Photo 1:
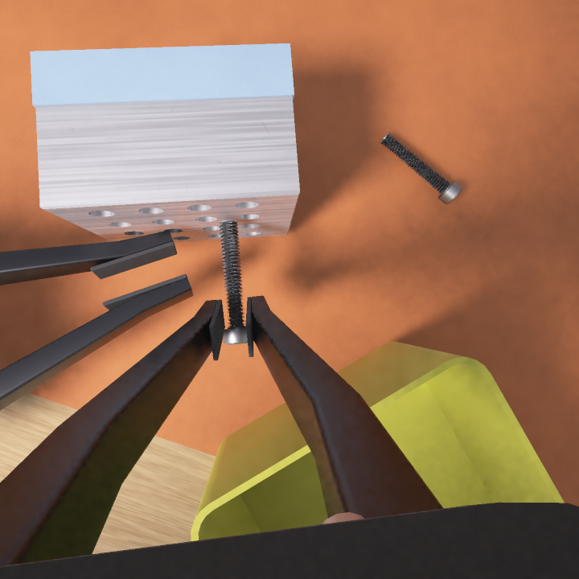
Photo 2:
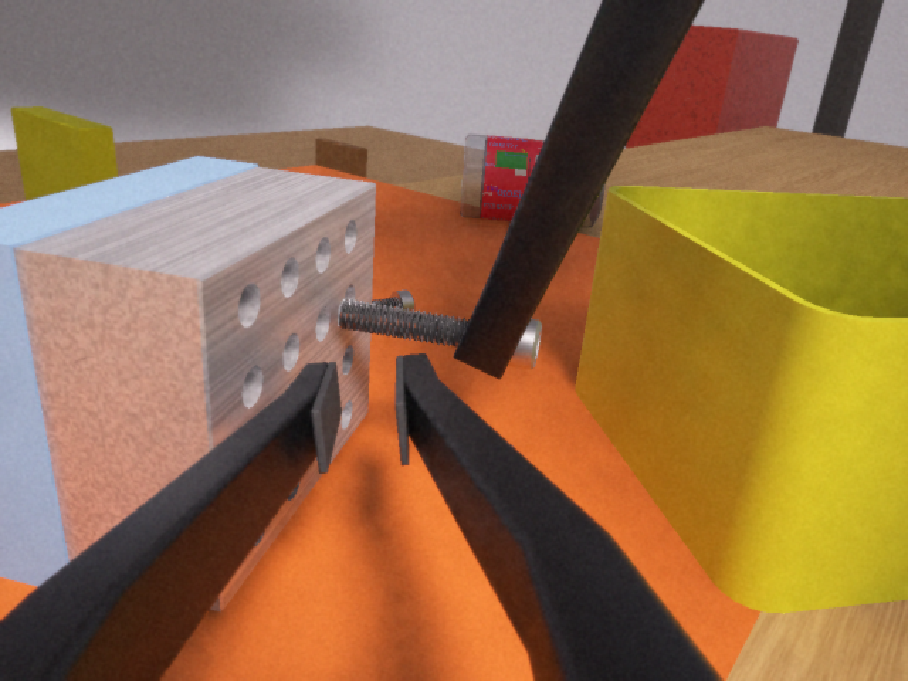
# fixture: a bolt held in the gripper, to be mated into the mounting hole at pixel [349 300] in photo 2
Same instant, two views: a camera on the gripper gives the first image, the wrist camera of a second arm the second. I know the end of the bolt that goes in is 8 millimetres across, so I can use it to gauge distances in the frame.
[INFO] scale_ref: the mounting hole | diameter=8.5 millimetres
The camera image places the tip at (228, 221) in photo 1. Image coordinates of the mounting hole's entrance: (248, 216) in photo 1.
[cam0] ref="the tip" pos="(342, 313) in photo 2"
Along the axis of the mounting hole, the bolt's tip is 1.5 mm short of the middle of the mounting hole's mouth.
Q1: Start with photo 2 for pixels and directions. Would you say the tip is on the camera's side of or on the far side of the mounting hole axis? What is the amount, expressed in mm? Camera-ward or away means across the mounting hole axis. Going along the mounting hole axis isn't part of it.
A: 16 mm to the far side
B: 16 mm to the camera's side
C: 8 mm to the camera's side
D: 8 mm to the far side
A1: C
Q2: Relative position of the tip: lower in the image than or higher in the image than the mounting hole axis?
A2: lower
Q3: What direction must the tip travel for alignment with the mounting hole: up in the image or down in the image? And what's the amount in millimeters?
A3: 4 mm up
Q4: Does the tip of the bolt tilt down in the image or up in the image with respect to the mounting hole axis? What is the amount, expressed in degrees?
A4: 0°
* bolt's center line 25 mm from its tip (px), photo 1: (233, 281)
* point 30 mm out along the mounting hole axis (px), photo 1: (254, 288)
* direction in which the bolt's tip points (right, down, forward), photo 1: [-0.09, -0.99, 0.05]
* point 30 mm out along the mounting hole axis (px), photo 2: (459, 318)
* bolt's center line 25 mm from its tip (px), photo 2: (437, 329)
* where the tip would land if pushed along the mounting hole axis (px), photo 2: (336, 312)
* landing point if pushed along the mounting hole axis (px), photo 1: (227, 218)
